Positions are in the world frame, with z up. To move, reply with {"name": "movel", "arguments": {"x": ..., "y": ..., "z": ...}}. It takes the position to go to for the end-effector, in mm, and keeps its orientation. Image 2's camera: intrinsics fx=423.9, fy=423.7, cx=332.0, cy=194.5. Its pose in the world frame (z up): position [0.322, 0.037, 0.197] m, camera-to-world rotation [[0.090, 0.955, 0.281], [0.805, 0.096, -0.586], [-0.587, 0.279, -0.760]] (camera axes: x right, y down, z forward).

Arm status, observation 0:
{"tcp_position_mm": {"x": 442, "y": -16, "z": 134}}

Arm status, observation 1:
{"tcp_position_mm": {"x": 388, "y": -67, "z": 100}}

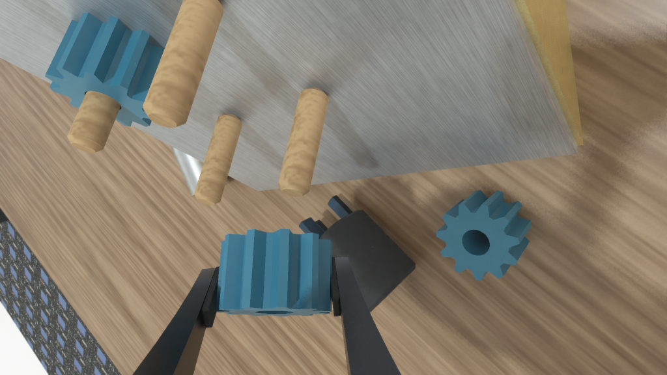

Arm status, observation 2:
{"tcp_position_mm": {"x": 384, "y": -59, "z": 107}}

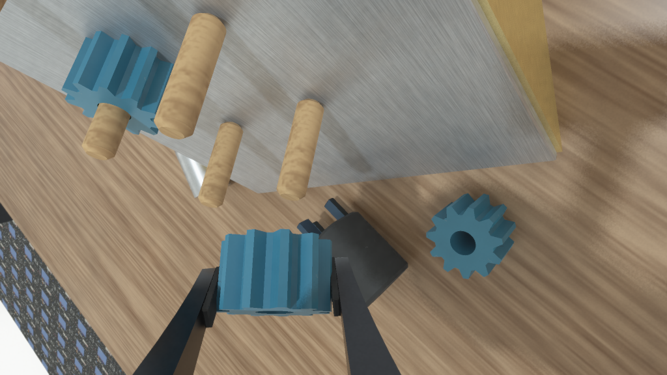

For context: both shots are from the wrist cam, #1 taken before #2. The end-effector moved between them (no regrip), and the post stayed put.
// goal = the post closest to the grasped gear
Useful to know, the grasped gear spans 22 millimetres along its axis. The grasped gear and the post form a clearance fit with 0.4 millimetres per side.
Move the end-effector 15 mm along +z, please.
{"name": "movel", "arguments": {"x": 384, "y": -59, "z": 122}}

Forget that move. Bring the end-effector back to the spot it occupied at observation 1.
{"name": "movel", "arguments": {"x": 388, "y": -67, "z": 100}}
